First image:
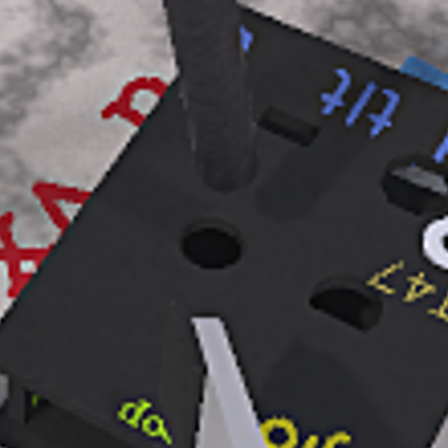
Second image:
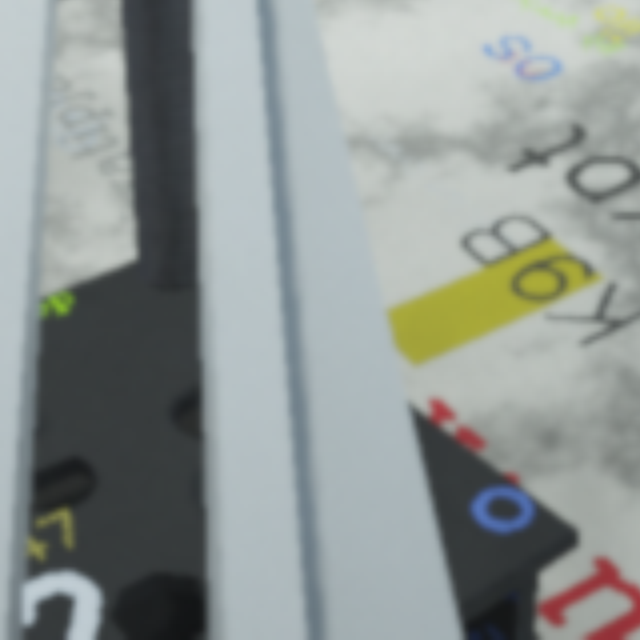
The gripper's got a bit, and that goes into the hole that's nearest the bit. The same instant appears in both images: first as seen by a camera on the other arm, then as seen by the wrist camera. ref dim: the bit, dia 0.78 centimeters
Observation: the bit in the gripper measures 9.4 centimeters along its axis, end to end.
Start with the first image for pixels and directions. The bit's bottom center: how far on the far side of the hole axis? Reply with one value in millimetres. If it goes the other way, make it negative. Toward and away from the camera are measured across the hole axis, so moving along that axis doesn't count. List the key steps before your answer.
The first image: bottom at (228, 169), hole at (212, 240)
The second image: bottom at (172, 277), hole at (209, 410)
Let g be the gap along the axis, d the offset away from the first image's camera, and s the offset to the right in the first image
s ≈ 0.6 mm
In the first image it looks 9.2 mm out along the axis: 0.56 g + 0.83 d = 9.2
In the second image it looks 15.3 mm out along the axis: 0.73 g - 0.45 d - 0.51 s = 15.3
Solving: g = 19.9 mm, d = -2.4 mm
=> -2.4
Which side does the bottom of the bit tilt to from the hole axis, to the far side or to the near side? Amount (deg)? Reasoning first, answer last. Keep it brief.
Bottom at (228, 169)
30 mm back along its center line: (203, 19)
If it were straight, that would be at (255, 5)
The difference has a component of 17.2 px to the near side
At about 6.91 px/mm, that's 17.2 / 6.91 = 2.5 mm
Its top leans asin(2.5 / 30) = 5° that way, so its bottom points to the far side
=> Far side, 5°
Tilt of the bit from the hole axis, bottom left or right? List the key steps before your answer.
Bottom at (228, 169)
30 mm back along its center line: (203, 19)
If it were straight, that would be at (255, 5)
The difference has a component of 49.2 px left
At about 9.27 px/mm, that's 49.2 / 9.27 = 5.3 mm
Its top leans asin(5.3 / 30) = 10° that way, so its bottom points right
=> Right
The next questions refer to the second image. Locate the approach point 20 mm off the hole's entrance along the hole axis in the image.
(193, 280)
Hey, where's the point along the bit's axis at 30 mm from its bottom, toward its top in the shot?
(158, 21)
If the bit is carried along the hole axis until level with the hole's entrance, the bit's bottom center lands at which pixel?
(189, 406)
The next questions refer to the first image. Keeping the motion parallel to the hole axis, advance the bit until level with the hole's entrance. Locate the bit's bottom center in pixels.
(214, 256)
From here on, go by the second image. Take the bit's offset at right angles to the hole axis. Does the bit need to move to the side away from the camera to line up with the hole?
No
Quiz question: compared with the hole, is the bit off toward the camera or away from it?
Away from it
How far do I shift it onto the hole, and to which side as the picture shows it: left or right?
2.2 mm to the right
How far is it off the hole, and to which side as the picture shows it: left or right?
2.2 mm to the left
